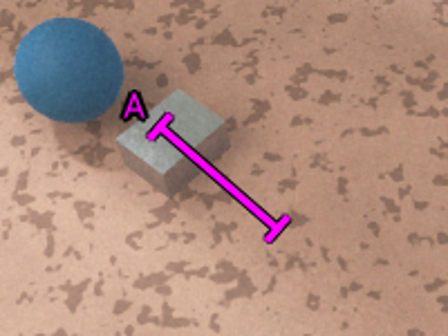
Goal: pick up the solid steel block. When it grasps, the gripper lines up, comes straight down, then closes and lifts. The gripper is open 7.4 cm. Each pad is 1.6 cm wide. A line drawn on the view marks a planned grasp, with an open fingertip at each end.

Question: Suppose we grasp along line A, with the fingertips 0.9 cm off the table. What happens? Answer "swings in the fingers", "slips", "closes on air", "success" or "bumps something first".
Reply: bumps something first
